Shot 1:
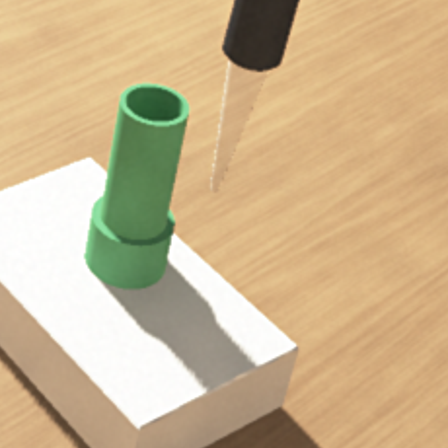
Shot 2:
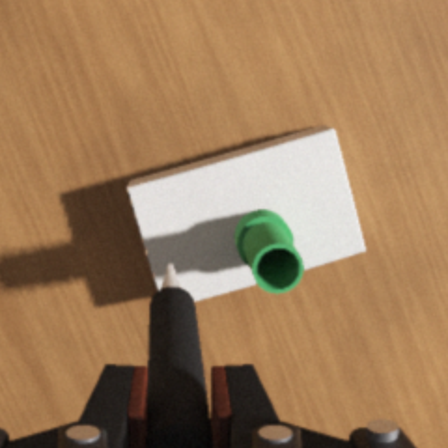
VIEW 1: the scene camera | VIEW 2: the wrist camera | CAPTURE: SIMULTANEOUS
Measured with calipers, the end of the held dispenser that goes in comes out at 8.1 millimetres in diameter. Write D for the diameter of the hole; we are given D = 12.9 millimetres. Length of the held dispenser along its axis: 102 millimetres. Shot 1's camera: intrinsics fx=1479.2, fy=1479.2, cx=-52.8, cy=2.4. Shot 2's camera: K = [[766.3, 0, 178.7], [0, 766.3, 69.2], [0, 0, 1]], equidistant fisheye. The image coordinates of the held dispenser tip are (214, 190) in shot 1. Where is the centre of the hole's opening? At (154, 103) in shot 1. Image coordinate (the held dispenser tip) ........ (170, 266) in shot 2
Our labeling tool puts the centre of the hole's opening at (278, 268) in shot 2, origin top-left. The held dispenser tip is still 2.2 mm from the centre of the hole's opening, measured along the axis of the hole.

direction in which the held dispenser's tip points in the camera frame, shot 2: [-0.03, -0.07, 1.00]

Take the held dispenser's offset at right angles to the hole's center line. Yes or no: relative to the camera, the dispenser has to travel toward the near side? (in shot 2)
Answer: No
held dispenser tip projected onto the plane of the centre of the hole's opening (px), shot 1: (212, 198)
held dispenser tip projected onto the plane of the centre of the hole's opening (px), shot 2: (170, 264)

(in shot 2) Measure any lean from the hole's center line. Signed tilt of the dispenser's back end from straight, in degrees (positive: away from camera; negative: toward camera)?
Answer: +4°

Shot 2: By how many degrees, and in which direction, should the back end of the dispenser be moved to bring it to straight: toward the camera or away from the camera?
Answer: 4°, toward the camera

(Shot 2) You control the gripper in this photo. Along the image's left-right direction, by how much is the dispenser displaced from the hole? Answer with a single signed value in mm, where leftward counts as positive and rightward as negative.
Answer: +31 mm

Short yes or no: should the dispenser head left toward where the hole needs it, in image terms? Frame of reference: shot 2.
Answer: No
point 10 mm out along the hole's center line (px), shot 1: (161, 66)
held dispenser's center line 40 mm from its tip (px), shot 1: (261, 20)
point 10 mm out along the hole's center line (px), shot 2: (282, 277)
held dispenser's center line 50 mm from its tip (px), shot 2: (173, 334)
